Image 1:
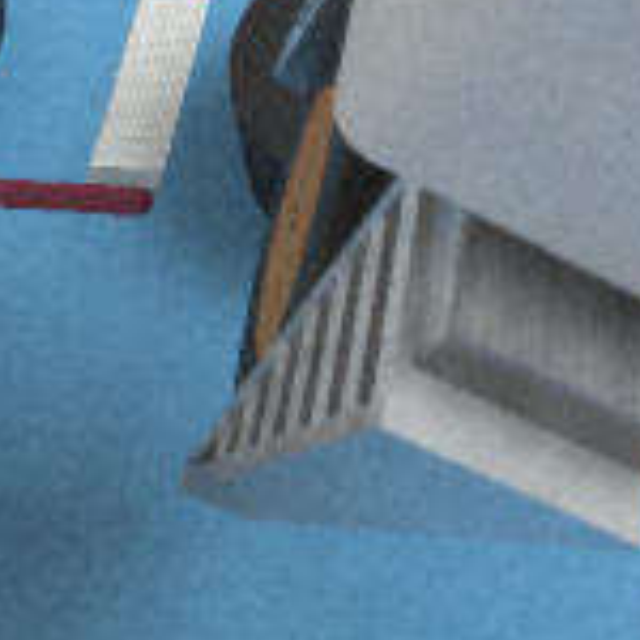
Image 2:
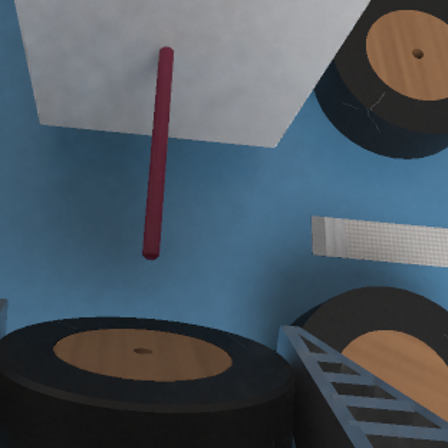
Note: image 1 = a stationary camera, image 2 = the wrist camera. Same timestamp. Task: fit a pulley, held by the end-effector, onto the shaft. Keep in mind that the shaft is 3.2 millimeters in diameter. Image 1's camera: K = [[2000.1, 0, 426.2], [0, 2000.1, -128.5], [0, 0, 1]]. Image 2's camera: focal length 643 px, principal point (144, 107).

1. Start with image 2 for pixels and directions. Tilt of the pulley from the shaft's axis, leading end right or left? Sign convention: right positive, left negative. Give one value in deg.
-1
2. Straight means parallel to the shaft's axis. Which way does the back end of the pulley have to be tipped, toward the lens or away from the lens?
Toward the lens
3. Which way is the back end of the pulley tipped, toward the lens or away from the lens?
Away from the lens
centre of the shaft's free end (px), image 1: (151, 201)
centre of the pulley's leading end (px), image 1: (293, 219)
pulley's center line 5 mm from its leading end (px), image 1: (337, 230)
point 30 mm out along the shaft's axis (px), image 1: (419, 217)
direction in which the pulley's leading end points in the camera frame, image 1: [-0.95, -0.27, -0.14]
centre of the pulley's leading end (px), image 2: (142, 351)
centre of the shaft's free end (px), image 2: (150, 259)
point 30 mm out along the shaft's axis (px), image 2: (136, 441)
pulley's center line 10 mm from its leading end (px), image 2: (138, 410)
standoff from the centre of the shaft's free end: 15.8 mm
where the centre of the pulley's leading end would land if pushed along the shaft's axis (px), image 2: (150, 261)
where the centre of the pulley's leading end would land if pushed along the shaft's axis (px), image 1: (153, 211)
